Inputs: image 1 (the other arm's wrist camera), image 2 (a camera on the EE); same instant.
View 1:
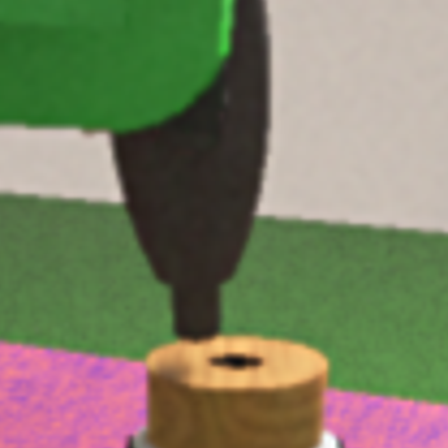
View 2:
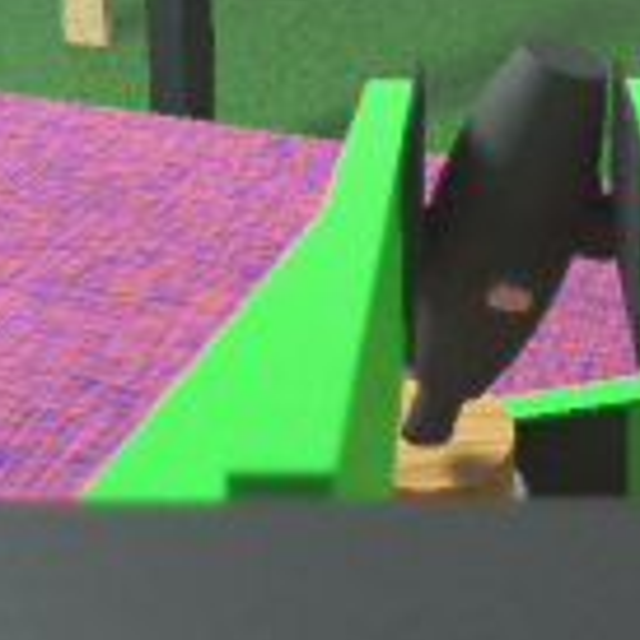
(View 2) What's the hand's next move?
Tilt the held object's tail end 18° to the left, pivoting on its leading end. Move the held object 0.0044 m further from the camera. Then push it straight in.
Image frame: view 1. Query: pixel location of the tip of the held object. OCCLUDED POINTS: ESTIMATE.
(197, 330)
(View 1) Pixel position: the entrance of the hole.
(236, 361)
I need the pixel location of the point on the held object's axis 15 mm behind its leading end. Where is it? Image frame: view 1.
(192, 208)
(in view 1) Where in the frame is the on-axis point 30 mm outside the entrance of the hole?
(241, 81)
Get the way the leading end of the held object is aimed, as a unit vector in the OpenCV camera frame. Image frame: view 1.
[0.05, 0.80, 0.59]
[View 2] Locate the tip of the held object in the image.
(427, 430)
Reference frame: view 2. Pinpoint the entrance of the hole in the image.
(427, 430)
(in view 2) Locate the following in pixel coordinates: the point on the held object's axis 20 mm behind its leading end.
(480, 284)
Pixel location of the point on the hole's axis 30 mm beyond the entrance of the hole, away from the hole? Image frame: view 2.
(421, 203)
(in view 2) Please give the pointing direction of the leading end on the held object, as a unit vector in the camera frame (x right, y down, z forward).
[-0.30, 0.90, 0.33]
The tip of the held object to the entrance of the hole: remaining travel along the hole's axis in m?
0.0034 m
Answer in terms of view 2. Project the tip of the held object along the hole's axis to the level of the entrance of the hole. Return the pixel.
(427, 454)
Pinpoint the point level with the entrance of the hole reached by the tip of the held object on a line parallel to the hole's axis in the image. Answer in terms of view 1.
(197, 359)
